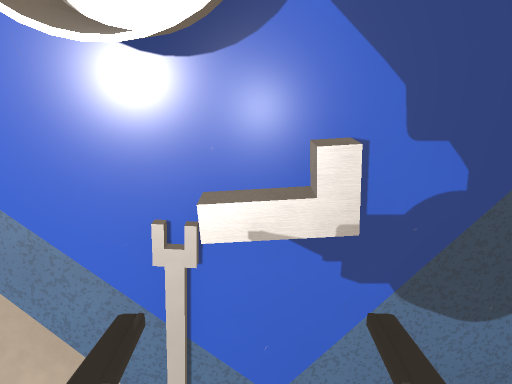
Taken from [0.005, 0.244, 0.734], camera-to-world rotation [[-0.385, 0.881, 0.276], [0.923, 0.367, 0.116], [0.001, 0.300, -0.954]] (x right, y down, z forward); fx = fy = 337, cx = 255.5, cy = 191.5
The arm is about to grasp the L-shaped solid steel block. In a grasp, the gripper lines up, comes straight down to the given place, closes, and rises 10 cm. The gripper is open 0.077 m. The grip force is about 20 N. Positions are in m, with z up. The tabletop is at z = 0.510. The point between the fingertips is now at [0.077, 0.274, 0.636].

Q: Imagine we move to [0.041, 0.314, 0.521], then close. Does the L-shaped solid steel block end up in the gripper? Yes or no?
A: Yes

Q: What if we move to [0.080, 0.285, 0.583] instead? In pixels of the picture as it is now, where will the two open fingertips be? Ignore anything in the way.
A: [197, 261] and [350, 261]

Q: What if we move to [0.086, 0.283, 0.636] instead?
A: [161, 346] and [376, 346]

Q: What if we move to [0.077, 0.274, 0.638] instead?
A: [142, 323] and [368, 323]

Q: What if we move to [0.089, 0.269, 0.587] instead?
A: [159, 270] and [314, 269]
